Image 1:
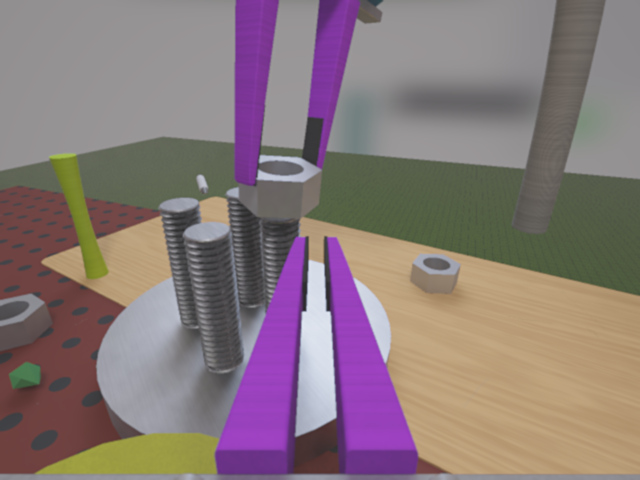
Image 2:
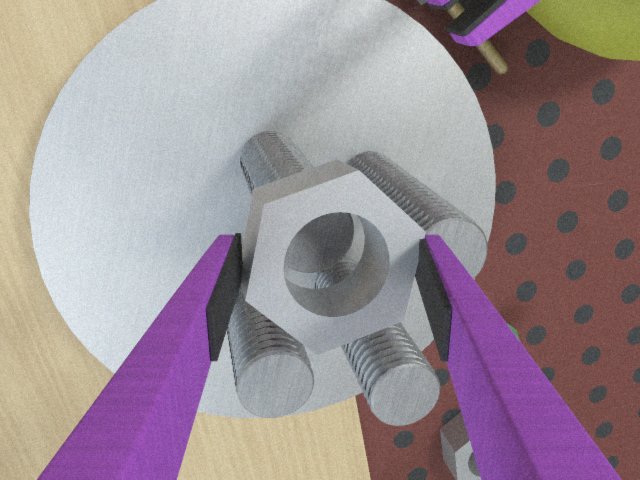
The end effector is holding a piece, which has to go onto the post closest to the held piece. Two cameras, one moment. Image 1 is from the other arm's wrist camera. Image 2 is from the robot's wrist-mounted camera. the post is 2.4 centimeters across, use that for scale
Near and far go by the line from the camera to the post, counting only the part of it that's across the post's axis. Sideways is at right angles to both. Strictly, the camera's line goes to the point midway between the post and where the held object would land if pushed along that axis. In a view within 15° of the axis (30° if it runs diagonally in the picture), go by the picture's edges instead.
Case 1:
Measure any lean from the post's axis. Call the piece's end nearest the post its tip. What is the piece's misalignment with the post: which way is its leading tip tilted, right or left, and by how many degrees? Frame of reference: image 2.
Left, 3 degrees

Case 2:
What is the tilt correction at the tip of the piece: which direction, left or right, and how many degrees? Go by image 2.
Right, 3°

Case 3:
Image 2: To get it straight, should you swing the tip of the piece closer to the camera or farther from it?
closer
